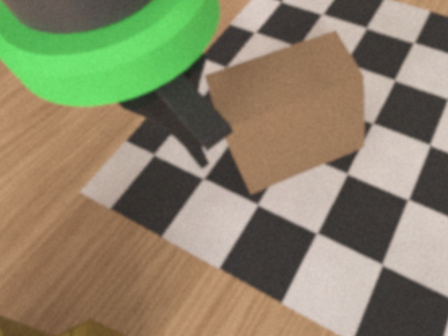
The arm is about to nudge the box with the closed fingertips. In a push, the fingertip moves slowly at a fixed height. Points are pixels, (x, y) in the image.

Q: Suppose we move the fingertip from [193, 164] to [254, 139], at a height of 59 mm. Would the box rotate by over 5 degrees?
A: Yes.
